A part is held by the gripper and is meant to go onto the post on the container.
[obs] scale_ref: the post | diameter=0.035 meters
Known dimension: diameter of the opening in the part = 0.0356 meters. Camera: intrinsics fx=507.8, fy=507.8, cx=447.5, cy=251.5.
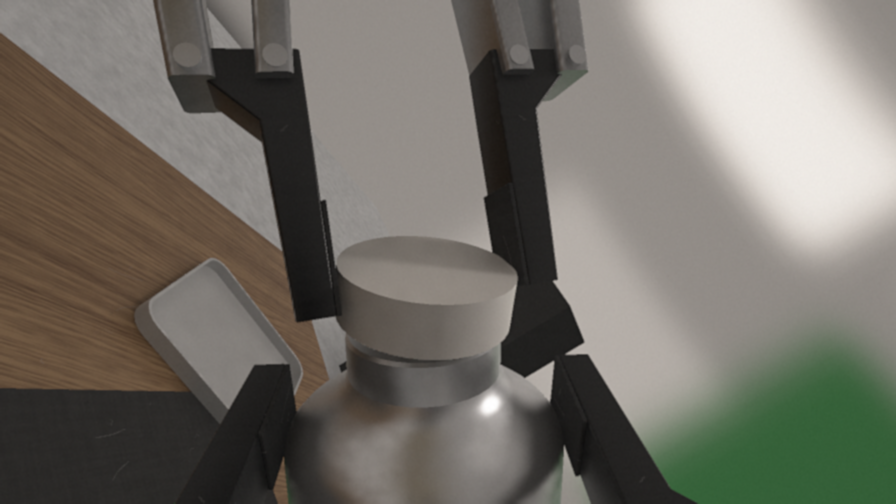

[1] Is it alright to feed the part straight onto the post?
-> No. Tilt the part's tail end 6 degrees to the left and 5 degrees away from the viewer, pivoting on its leading end. Then slide it straight on.
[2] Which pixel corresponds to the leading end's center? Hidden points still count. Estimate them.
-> x=423, y=313
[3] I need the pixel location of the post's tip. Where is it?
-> x=423, y=328
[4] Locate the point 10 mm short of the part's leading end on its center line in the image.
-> x=427, y=272
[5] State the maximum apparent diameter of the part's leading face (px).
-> 175 px
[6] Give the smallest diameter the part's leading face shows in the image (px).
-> 80 px
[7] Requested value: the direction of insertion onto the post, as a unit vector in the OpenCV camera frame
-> [0.01, 0.97, 0.26]
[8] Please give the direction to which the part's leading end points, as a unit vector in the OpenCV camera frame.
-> [-0.11, 0.94, 0.34]
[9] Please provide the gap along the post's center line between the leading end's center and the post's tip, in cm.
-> 0.4 cm
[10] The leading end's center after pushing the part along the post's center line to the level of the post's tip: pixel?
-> x=423, y=328
